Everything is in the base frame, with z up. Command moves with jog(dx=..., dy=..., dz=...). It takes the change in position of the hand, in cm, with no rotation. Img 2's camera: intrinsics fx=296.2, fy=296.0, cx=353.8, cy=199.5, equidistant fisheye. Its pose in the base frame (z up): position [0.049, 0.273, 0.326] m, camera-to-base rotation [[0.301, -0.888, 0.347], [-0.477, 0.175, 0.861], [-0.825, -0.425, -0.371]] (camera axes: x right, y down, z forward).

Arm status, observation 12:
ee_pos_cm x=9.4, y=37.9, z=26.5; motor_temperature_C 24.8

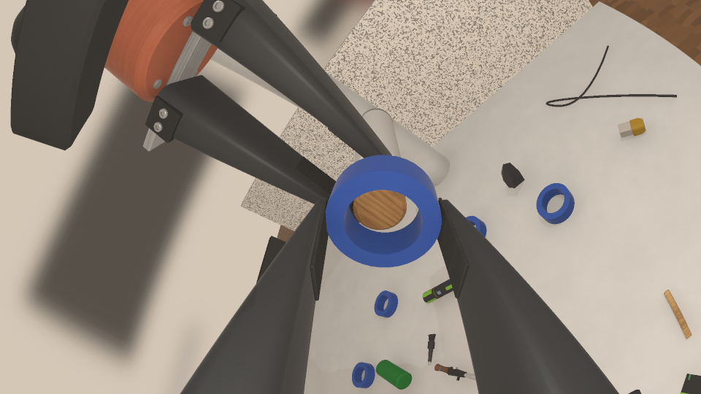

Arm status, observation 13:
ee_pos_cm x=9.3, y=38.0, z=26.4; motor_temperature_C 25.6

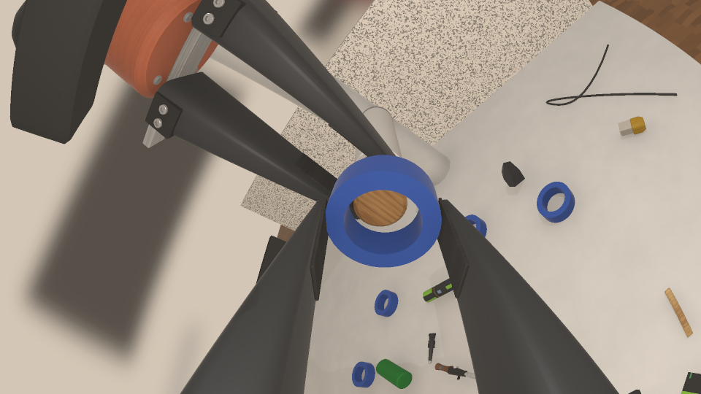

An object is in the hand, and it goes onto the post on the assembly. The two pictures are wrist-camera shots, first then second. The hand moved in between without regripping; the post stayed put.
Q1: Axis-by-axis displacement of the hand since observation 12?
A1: x=-0.1, y=0.1, z=-0.1

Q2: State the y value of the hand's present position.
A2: 38.0 cm
